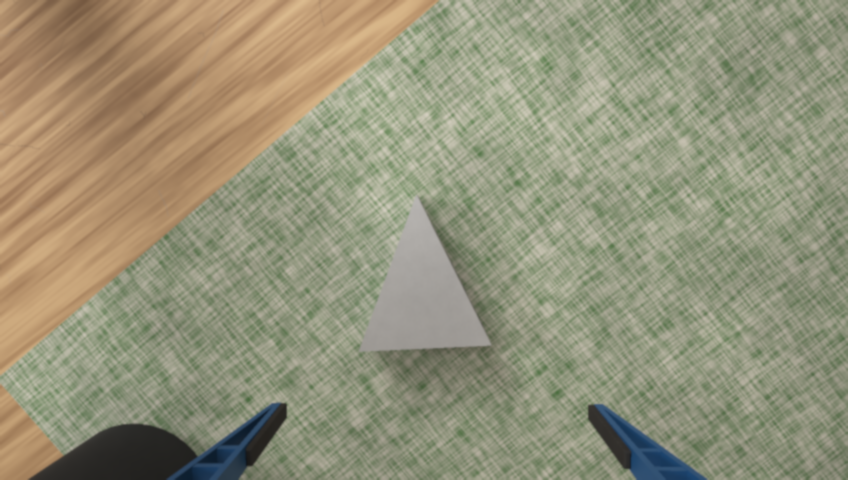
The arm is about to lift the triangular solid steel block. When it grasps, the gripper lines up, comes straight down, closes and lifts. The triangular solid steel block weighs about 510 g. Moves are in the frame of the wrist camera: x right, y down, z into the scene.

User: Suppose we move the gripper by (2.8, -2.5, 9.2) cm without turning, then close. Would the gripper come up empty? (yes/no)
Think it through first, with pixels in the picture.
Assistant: Open fingertips: (395, 294) and (580, 294)
Their height above the table: 1.5 cm
Way in: a finger hits the triangular solid steel block at (390, 303).
Answer: yes

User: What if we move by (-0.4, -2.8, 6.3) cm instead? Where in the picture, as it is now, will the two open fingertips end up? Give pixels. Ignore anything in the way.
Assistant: (318, 295) and (528, 295)

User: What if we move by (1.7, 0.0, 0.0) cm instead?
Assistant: (342, 410) and (643, 411)

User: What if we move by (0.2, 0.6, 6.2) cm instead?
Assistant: (332, 373) and (543, 373)
